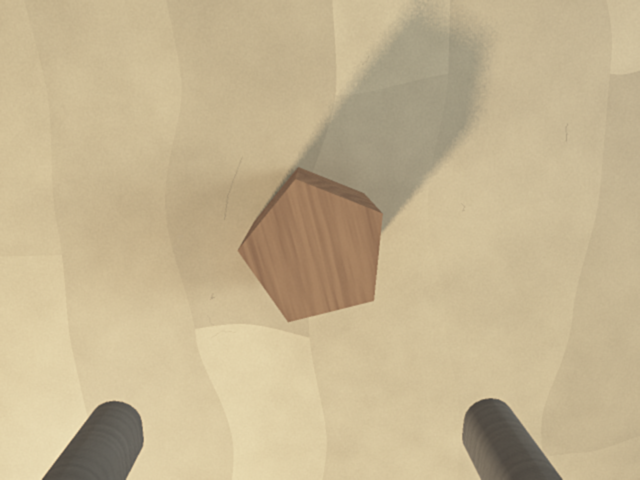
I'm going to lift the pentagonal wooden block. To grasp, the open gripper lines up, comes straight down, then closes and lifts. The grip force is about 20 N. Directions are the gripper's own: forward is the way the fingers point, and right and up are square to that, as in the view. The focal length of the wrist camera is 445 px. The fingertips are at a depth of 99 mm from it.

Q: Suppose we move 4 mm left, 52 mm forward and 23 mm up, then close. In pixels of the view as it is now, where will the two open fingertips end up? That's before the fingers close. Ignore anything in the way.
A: [183, 259] and [400, 259]

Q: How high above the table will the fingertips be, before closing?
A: 37 mm

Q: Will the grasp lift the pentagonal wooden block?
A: Yes.

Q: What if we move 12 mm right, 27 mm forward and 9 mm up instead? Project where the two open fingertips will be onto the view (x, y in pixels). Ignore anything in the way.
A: [222, 332] and [474, 332]

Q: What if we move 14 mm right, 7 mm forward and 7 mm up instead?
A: [213, 382] and [511, 380]

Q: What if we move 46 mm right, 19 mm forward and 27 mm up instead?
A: [349, 281] and [623, 281]

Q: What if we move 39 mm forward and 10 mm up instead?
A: [188, 312] and [420, 312]

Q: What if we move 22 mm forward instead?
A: [174, 373] and [433, 372]

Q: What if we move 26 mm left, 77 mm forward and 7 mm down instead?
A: [150, 314] and [329, 314]
